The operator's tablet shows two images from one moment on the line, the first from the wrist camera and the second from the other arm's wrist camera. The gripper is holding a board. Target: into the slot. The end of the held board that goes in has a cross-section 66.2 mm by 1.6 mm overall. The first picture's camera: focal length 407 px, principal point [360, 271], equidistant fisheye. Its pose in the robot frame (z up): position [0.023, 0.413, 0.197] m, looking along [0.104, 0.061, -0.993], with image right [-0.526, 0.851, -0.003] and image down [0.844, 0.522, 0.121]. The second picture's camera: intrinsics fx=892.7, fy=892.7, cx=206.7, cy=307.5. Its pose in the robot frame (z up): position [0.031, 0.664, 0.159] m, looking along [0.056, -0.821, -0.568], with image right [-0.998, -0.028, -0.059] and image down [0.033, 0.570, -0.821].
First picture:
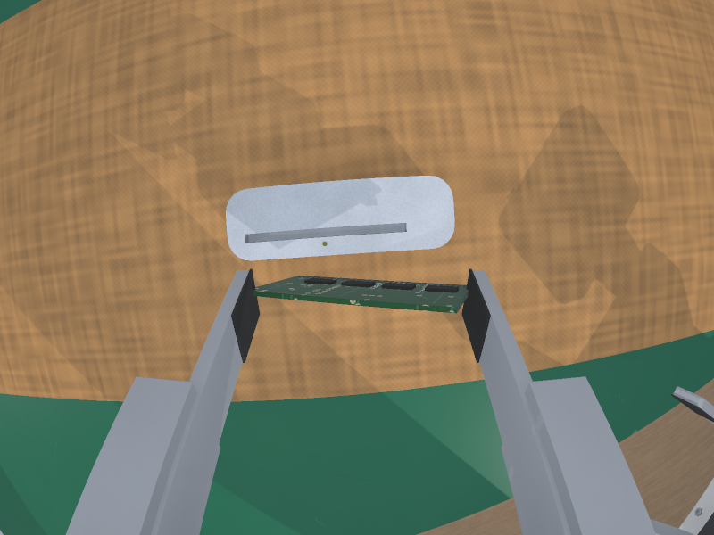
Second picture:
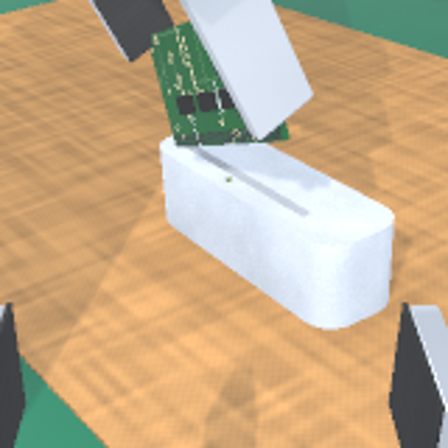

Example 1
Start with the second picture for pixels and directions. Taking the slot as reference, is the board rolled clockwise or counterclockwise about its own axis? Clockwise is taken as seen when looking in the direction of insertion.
clockwise
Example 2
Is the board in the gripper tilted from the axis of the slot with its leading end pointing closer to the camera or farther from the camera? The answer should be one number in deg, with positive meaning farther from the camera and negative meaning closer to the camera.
-18
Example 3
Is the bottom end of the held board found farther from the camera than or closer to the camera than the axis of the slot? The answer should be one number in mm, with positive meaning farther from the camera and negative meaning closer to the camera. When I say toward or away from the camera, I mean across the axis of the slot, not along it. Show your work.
Leading end at [226, 144], slot at [240, 175]
Gap along the axis ≈ 23.7 mm
Pushed straight in, it lands at [230, 217]
Its miss has a component of 41.3 px closer to the camera
Scale that way ≈ 1.5 px/mm
Offset = 41.3 / 1.5 = 27.5 mm
So: -27.5
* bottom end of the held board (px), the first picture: [379, 282]
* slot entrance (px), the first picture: [324, 232]
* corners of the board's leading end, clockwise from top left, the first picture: [301, 275], [468, 285], [468, 289], [301, 279]
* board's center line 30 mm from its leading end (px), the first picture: [345, 298]
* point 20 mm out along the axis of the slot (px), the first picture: [319, 234]
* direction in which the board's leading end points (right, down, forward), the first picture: [0.37, -0.13, 0.92]
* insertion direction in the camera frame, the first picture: [0.00, -0.12, 0.99]
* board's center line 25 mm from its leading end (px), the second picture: [204, 55]
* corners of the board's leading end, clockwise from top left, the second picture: [177, 147], [182, 146], [287, 140], [282, 141]
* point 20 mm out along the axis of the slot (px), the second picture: [238, 117]
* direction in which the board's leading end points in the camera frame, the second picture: [0.25, 0.93, 0.27]
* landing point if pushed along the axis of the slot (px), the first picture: [376, 273]
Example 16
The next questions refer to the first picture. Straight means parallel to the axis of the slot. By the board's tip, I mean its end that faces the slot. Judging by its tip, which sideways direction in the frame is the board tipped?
Right
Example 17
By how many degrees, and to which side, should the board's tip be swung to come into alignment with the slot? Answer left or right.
21 degrees, left
